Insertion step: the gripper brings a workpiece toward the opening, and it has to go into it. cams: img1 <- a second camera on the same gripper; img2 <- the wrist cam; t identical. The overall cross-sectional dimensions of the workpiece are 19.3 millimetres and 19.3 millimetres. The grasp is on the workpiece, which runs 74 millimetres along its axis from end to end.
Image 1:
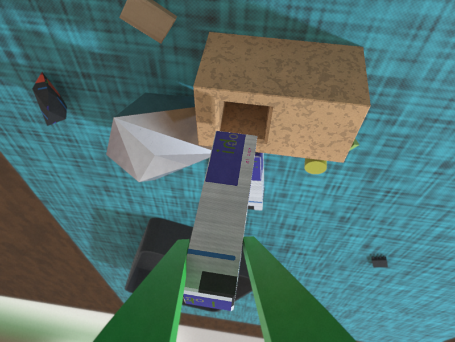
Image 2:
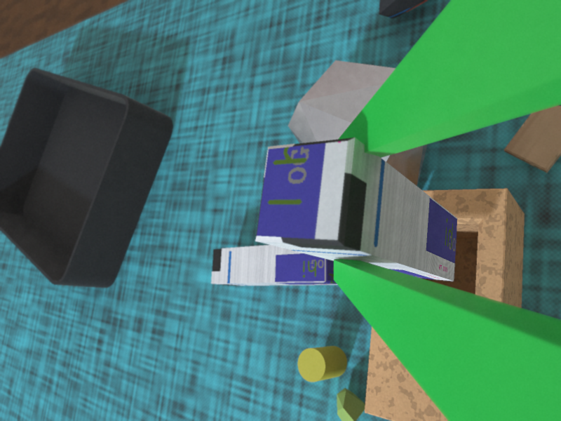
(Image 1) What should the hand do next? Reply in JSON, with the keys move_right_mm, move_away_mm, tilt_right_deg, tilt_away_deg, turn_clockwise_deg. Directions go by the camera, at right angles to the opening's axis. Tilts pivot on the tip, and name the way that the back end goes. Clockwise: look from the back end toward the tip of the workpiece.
{"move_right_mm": 1.5, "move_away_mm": -0.1, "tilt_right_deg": 1, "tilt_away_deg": 0, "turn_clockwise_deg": 0}

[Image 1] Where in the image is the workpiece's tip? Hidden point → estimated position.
(236, 145)

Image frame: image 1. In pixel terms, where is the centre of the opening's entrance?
(242, 123)

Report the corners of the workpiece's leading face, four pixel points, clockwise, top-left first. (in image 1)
(218, 130), (255, 135), (252, 158), (218, 154)

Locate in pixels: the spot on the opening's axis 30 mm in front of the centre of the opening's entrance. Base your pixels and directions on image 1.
(234, 171)

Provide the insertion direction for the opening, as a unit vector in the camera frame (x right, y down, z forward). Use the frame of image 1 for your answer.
[0.14, -0.81, 0.57]

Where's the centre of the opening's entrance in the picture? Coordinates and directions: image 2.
(437, 257)

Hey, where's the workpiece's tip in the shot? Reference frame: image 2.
(424, 247)

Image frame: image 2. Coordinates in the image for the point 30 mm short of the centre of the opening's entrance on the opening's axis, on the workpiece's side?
(407, 246)

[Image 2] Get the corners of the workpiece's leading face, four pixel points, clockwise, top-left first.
(400, 220), (455, 221), (451, 278), (395, 273)

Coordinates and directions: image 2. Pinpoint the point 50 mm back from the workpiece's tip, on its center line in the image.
(356, 216)

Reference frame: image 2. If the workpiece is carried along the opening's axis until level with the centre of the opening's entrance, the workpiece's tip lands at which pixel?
(437, 253)

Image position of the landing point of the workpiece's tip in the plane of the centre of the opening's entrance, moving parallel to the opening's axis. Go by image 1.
(239, 123)
